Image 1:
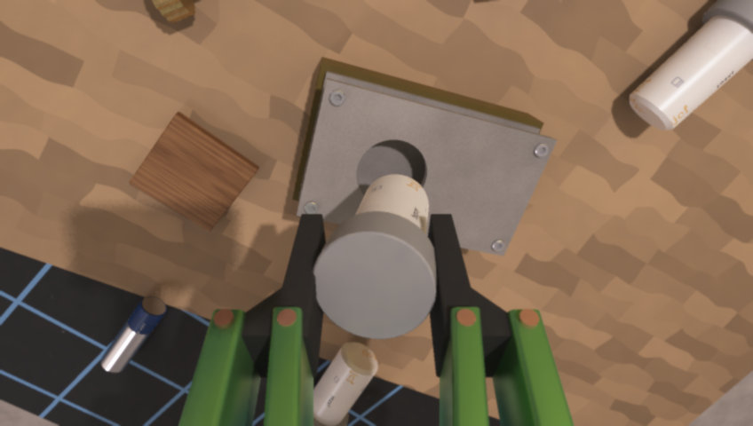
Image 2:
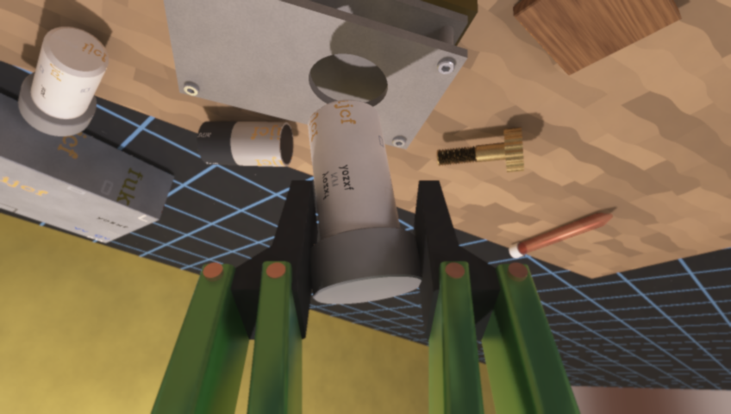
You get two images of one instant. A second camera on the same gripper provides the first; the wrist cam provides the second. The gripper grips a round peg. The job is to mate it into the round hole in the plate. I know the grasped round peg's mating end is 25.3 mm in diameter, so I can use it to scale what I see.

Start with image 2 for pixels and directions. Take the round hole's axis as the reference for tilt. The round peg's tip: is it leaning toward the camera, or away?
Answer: toward
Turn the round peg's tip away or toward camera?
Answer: away
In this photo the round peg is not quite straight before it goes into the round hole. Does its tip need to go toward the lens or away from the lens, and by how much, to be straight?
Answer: Away from the lens, 1.8°
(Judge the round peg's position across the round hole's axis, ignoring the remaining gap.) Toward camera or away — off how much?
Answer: 4.5 mm toward the camera.
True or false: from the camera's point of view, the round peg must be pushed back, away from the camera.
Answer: True
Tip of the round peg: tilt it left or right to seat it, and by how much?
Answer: Right by 14.5°
